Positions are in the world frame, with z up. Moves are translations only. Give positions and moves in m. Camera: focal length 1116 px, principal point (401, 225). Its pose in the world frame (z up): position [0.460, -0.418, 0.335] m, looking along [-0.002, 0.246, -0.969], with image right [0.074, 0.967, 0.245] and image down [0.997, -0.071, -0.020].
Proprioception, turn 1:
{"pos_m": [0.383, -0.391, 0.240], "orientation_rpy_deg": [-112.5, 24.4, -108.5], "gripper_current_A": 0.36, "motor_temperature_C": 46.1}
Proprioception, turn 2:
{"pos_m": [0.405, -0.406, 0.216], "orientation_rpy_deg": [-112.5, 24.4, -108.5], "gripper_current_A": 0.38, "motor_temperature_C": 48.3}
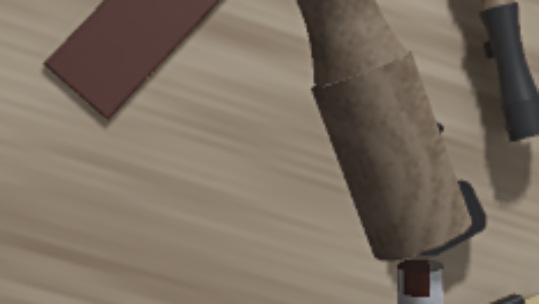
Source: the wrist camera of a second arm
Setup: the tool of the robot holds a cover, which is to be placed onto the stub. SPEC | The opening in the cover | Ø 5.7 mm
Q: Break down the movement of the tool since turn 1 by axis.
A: [0.022, -0.015, -0.024]
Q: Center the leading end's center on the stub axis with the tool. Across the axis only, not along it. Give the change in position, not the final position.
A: [0.000, -0.001, 0.001]
